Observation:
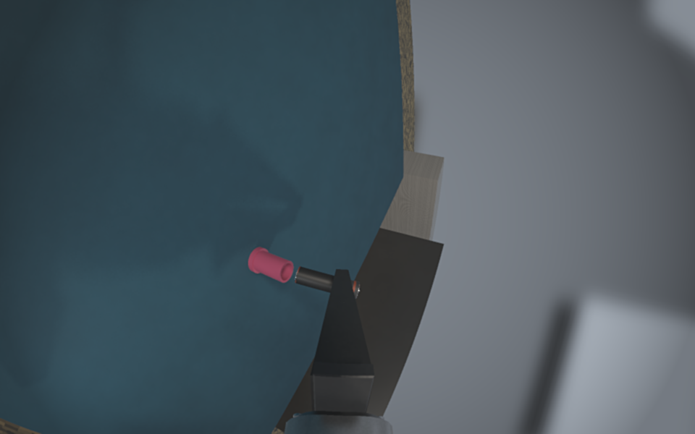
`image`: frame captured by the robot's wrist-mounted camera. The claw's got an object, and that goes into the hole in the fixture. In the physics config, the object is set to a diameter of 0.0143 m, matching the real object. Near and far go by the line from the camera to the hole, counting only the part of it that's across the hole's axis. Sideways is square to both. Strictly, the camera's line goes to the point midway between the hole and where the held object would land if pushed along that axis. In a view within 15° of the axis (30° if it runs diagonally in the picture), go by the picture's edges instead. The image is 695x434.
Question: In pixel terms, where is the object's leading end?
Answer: [297, 274]
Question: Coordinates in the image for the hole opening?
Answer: [286, 271]
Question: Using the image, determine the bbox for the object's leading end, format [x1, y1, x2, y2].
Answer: [294, 266, 299, 283]
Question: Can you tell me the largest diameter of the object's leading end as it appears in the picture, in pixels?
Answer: 17 px
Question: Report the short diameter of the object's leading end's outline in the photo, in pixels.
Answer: 3 px
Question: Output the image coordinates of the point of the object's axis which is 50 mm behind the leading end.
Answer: [357, 290]
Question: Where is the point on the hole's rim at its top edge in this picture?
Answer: [290, 263]
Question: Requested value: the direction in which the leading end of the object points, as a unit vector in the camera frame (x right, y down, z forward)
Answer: [-0.97, -0.25, 0.02]
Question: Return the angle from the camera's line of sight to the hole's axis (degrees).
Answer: 58.9 degrees
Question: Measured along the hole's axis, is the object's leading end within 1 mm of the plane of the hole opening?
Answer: No
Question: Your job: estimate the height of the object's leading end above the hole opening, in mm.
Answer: 9.3 mm
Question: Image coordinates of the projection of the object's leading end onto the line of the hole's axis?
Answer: [296, 275]
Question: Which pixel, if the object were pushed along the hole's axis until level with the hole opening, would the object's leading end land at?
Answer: [288, 270]
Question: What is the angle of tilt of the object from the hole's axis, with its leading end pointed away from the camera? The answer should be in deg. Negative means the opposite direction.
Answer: -20.4
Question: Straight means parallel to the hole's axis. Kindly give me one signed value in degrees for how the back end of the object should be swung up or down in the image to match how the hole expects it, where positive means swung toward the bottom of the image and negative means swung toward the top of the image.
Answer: +5.6°
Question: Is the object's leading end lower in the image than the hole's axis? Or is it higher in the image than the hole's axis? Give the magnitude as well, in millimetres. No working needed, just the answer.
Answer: Higher, 1.2 mm
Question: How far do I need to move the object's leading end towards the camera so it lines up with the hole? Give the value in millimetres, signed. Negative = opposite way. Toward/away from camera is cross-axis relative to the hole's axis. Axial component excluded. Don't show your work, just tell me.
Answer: 1.5
